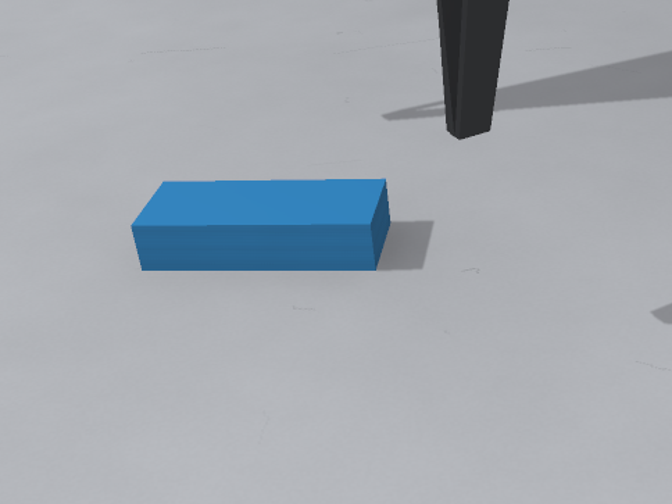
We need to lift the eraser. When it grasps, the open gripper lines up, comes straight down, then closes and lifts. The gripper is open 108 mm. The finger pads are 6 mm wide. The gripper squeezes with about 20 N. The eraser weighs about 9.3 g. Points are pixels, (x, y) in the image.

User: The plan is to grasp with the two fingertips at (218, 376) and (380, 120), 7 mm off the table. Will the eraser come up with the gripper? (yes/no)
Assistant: yes
